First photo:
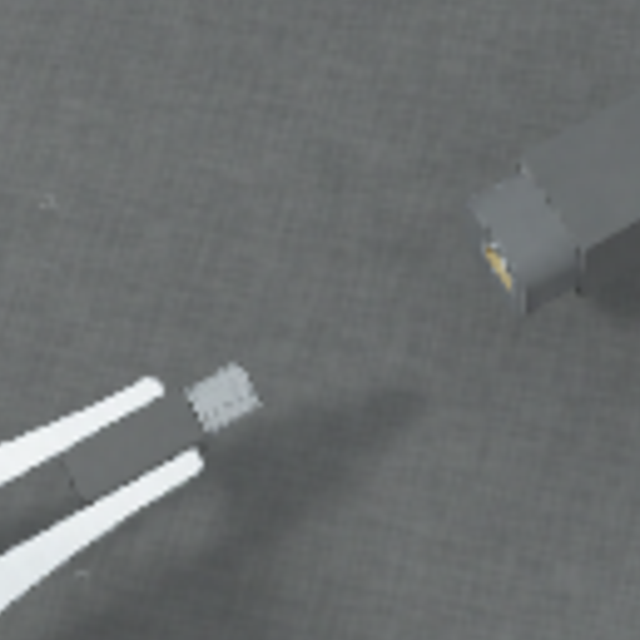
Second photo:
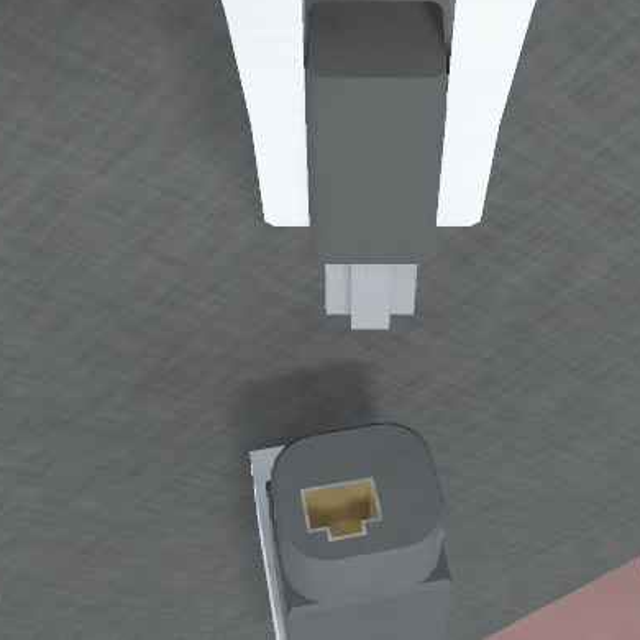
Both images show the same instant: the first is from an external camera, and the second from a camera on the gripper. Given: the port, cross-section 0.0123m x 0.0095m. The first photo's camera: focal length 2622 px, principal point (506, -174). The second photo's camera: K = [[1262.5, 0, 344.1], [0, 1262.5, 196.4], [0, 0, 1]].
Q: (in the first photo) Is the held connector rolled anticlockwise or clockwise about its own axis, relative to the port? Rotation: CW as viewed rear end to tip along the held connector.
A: clockwise
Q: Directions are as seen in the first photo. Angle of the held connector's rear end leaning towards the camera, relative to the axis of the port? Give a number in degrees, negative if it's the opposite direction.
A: 0
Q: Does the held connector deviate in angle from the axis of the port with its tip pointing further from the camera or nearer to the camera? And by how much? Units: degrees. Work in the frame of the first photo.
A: 0°
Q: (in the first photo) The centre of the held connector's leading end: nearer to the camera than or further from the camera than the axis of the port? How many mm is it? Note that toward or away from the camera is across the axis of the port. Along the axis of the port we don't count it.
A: 1.4 mm nearer
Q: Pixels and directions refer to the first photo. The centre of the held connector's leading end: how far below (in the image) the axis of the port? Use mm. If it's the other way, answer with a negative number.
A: -4.4
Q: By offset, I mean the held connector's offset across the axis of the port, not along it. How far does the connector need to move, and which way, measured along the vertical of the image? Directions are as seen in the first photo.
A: 4.4 mm toward the bottom
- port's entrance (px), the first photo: (498, 267)
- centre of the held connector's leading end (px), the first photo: (249, 385)
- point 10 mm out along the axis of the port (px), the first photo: (464, 285)
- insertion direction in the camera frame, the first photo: [0.85, -0.42, 0.31]
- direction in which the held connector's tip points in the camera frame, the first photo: [0.85, -0.42, 0.31]
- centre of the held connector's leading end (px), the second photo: (369, 295)
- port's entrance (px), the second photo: (341, 504)
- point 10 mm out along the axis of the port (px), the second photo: (341, 479)
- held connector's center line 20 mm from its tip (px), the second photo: (372, 202)
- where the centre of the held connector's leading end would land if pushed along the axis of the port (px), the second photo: (363, 516)
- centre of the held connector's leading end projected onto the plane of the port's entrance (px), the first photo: (491, 251)
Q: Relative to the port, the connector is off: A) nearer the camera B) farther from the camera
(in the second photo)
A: A
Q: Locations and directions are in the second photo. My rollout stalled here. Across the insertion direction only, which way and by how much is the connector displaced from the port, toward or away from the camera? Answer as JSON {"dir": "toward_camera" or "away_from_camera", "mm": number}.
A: {"dir": "toward_camera", "mm": 2.2}
